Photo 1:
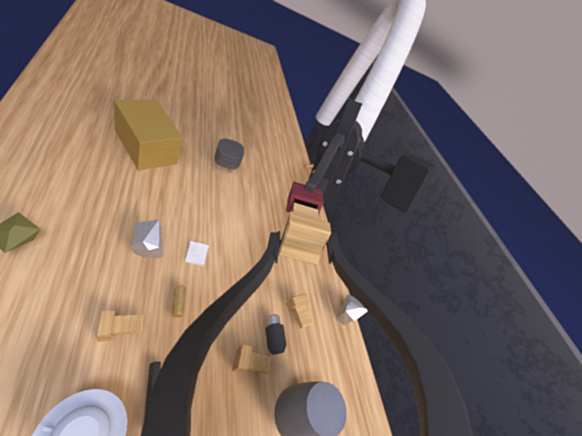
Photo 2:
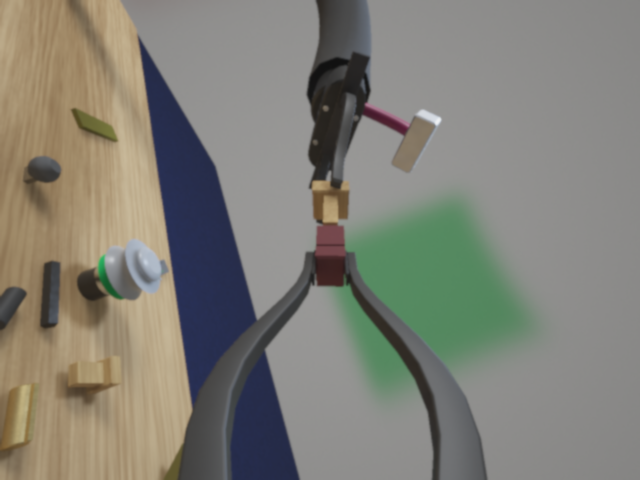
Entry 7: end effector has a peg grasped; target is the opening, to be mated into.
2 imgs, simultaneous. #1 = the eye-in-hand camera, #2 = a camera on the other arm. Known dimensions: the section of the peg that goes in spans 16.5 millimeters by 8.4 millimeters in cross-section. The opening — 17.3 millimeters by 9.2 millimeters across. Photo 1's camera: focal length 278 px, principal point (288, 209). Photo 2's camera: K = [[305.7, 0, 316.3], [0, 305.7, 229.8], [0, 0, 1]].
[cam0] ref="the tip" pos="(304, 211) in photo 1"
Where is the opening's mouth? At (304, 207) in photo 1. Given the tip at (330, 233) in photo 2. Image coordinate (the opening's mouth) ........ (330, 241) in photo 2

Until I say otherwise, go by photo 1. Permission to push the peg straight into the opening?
Yes. It's lined up and straight, so slide it straight in.

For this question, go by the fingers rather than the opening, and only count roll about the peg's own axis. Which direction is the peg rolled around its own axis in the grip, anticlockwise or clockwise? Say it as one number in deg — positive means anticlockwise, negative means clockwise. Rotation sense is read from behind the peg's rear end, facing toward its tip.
-18

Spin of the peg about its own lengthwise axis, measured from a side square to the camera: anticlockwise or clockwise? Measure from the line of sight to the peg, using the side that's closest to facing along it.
clockwise
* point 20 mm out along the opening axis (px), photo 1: (304, 221)
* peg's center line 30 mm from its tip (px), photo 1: (303, 235)
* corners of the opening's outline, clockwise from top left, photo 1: (294, 198), (318, 205), (314, 216), (290, 209)
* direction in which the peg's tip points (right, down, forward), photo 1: [0.06, -0.46, 0.89]
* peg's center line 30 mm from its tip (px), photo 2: (330, 203)
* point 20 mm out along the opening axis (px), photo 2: (330, 218)
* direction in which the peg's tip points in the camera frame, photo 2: [-0.03, 0.65, -0.76]
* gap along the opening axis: 6.4 mm
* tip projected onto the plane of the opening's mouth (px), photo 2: (330, 241)
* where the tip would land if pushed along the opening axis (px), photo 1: (304, 207)
